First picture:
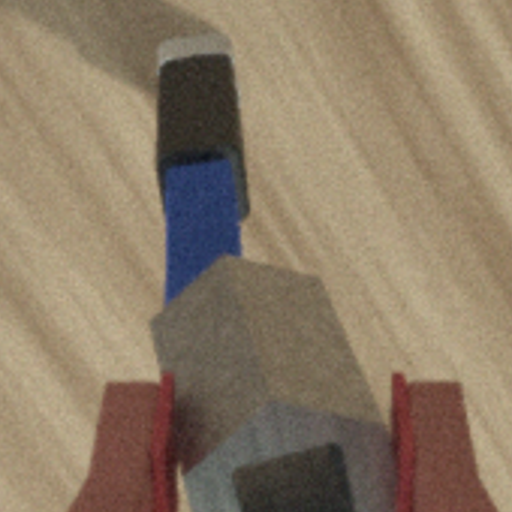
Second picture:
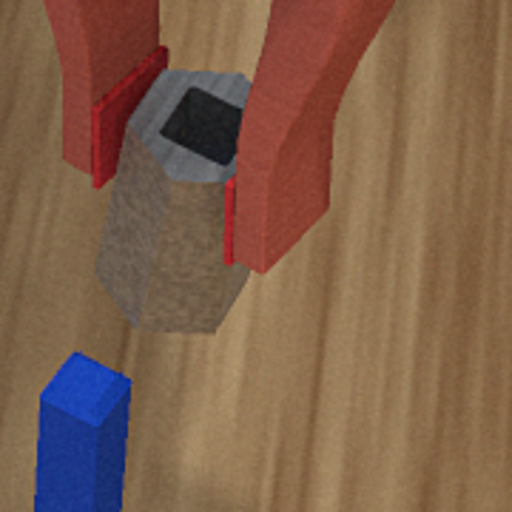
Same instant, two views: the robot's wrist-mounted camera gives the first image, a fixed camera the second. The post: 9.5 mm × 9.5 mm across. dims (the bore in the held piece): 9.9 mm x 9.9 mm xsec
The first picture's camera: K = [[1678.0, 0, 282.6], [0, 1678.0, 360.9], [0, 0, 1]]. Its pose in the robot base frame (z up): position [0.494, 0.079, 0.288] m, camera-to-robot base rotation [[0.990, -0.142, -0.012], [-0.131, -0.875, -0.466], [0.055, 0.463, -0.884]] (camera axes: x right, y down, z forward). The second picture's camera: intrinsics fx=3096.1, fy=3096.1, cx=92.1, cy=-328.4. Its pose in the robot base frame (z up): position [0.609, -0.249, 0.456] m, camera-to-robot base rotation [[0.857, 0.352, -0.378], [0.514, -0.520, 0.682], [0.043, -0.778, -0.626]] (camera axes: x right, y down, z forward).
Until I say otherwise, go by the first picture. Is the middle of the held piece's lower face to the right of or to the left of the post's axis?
Right

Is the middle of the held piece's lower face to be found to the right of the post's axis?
Yes
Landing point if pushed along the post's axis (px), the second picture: [165, 338]

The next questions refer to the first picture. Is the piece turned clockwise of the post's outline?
No.

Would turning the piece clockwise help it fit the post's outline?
Yes.
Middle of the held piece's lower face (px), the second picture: [170, 278]
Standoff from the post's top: 12.5 mm

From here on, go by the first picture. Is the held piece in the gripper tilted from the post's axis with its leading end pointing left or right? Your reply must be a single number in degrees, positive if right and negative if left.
-6

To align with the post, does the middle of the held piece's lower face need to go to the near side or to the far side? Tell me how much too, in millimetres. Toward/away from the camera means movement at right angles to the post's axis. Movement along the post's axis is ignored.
12.6 mm to the far side

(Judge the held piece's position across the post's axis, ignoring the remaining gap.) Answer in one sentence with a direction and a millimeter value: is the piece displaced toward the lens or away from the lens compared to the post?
It is displaced 12.6 mm toward the lens.
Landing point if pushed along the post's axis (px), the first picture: [241, 291]
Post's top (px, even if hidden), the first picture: [210, 392]
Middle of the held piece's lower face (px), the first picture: [245, 342]
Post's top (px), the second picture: [86, 380]
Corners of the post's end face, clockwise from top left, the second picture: [76, 348], [125, 373], [96, 413], [46, 387]
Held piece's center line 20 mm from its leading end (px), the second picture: [193, 185]
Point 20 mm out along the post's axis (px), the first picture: [213, 484]
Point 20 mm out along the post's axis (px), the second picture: [92, 284]

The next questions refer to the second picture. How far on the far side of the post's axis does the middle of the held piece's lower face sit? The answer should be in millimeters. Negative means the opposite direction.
8.4

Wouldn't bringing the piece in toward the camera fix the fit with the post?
Yes
